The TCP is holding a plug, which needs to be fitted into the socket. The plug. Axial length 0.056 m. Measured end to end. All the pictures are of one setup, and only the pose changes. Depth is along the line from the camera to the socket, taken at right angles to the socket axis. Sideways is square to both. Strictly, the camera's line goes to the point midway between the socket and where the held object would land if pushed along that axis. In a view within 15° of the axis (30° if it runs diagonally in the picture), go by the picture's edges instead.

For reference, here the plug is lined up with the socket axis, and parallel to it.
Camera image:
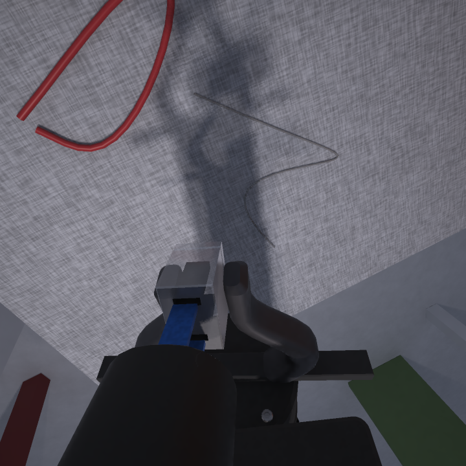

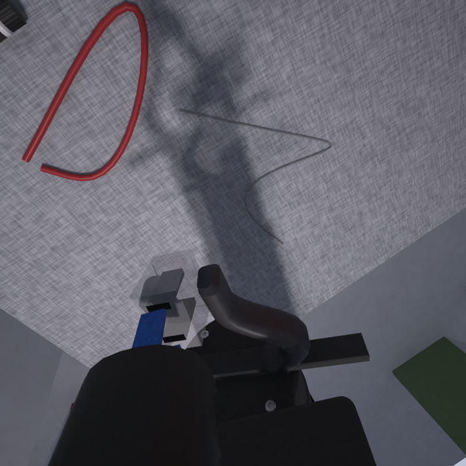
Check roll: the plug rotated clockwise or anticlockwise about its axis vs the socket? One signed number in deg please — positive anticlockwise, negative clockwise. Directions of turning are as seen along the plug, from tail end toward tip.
-2
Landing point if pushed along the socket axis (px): [169, 310]

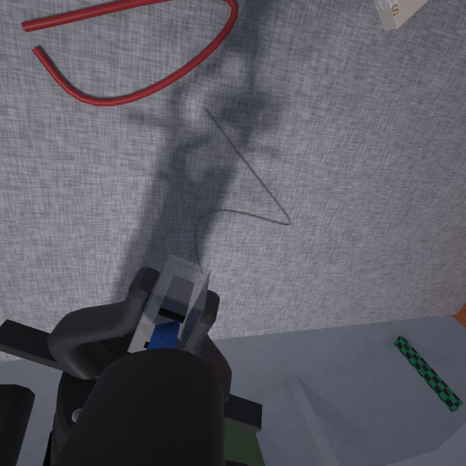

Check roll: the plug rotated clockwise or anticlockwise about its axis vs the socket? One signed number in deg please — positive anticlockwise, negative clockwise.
35

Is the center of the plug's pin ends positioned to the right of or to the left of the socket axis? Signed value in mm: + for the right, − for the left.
4
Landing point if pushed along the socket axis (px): [175, 338]

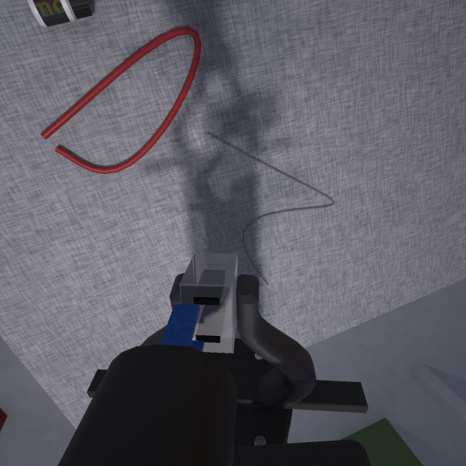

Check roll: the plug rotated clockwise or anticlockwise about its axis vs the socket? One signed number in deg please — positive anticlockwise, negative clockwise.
1

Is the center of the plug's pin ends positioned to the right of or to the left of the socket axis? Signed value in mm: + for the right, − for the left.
-4
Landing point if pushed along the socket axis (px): [194, 311]

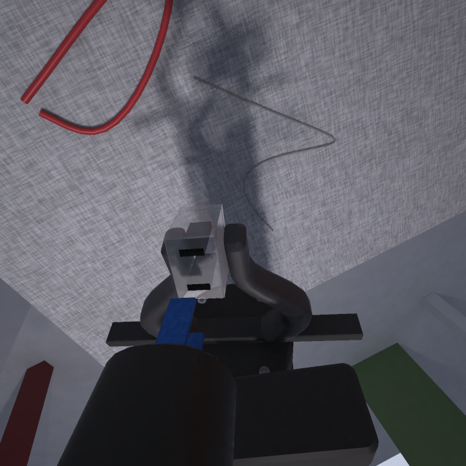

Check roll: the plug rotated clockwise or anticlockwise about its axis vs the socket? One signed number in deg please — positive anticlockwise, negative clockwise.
0

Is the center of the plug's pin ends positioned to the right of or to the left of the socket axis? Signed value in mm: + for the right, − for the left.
2
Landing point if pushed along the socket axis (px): [198, 280]
